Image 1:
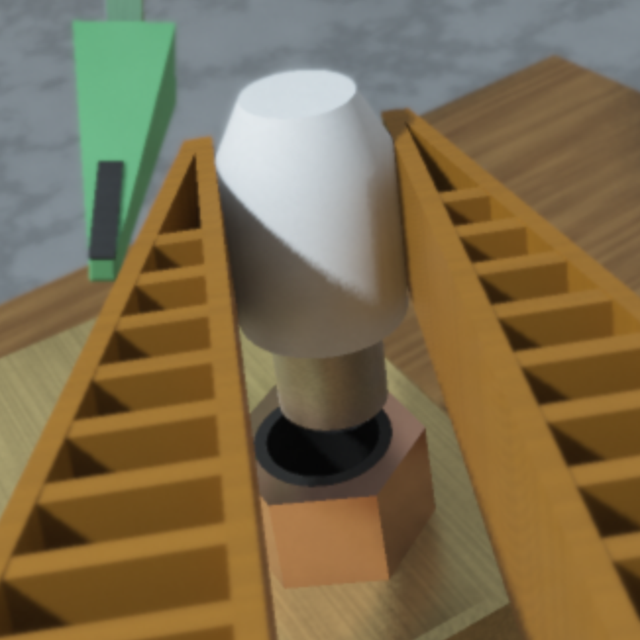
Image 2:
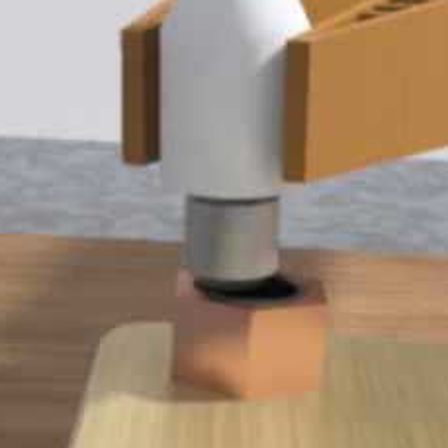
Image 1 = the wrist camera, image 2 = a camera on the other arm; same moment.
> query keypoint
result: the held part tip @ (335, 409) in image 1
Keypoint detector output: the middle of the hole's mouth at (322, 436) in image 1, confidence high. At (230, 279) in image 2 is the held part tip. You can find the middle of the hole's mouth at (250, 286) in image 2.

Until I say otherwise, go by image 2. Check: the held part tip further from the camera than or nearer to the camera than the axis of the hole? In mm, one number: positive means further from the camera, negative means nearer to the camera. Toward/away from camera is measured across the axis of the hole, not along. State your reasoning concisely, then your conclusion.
Image 2: tip at (230, 279), hole at (250, 286)
Image 1: tip at (335, 409), hole at (322, 436)
Let g be the gap along the axis, d the offset away from image 2's camera, and s the offset to the right in image 2
s ≈ -2.9 mm
In image 2 it looks 0.8 mm out along the axis: 0.96 g + 0.27 d = 0.8
In image 1 it looks 2.9 mm out along the axis: 0.76 g - 0.61 d - 0.24 s = 2.9
Solving: g = 1.4 mm, d = -1.9 mm
Final answer: -1.9

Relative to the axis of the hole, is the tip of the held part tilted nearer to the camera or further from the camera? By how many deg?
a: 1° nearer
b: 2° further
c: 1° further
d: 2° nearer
b

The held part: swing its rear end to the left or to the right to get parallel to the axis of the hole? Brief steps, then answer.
Tip at (230, 279)
30 mm back along its center line: (234, 61)
If it were straight, that would be at (247, 60)
The difference has a component of 12.0 px to the left
At about 7.58 px/mm, that's 12.0 / 7.58 = 1.6 mm
Its rear end leans asin(1.6 / 30) = 3° that way, so its tip points to the right
Final answer: right
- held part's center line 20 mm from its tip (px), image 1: (317, 263)
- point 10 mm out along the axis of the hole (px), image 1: (311, 369)
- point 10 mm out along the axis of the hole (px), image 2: (256, 217)
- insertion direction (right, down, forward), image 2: [-0.06, 0.95, 0.30]
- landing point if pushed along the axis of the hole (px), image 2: (230, 288)
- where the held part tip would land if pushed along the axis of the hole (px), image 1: (336, 418)

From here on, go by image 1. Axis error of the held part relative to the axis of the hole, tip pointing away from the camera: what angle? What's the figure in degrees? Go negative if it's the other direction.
-3

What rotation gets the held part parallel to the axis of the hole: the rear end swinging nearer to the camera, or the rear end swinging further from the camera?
nearer
